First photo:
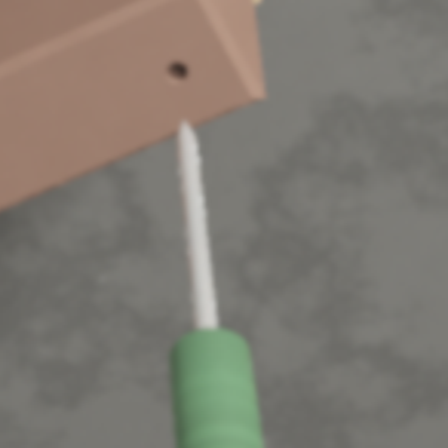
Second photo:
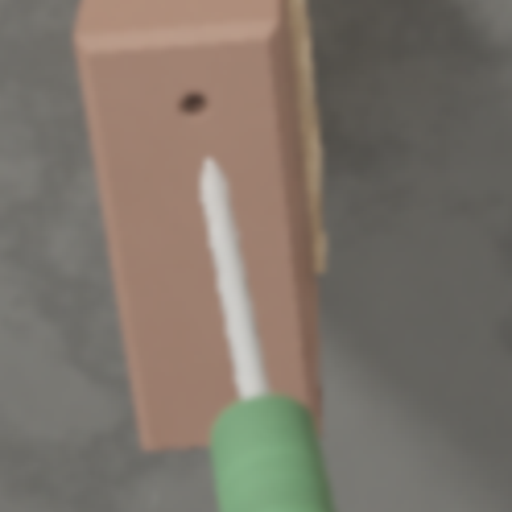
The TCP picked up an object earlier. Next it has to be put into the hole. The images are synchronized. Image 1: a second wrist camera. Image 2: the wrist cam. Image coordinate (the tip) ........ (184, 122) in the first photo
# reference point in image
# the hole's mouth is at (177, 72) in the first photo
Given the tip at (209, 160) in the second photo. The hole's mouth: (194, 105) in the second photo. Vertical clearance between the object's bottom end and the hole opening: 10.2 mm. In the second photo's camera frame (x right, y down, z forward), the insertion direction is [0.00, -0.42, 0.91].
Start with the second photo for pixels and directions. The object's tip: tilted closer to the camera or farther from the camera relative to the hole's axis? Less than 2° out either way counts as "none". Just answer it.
none
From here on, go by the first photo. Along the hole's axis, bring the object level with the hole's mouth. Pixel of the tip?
(183, 83)
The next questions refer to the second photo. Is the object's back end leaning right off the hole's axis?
Yes
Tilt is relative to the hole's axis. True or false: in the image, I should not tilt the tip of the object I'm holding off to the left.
True
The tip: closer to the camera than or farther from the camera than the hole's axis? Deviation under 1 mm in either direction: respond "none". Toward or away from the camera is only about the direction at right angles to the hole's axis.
none
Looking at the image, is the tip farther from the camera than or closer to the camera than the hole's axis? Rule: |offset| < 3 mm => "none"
none
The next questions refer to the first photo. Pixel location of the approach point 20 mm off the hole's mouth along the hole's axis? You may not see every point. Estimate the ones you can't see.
(177, 152)
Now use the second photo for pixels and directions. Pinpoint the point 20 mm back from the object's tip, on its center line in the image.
(234, 286)
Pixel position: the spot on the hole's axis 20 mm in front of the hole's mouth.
(185, 221)
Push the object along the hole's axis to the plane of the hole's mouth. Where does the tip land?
(212, 104)
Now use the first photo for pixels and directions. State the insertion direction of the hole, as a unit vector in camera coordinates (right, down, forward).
[0.00, -0.42, 0.91]
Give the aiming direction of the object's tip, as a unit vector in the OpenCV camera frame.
[-0.06, -0.53, 0.84]
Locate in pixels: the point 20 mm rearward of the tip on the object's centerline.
(195, 229)
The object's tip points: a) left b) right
a
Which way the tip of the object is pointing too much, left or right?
It points too much to the left.
